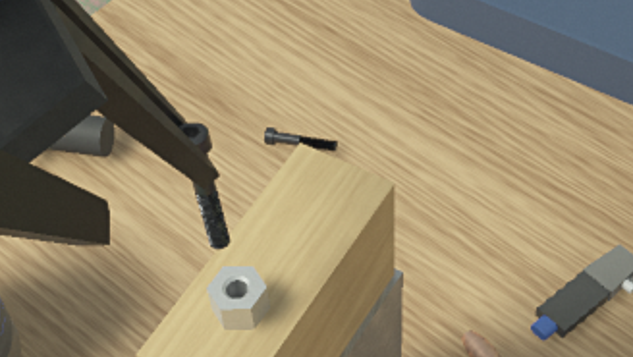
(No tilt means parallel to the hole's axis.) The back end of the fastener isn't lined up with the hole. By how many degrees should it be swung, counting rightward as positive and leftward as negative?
+2°
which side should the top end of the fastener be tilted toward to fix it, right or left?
right
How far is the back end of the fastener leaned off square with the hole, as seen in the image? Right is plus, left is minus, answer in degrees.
-2°
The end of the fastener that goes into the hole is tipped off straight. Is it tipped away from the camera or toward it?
toward
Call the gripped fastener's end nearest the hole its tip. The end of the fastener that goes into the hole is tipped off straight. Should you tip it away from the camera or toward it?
away
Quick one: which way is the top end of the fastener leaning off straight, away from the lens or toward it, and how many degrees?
Away from the lens, 10°
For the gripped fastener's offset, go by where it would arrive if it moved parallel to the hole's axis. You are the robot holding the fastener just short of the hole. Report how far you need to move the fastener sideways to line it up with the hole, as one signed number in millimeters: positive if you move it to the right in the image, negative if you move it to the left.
+1.6 mm
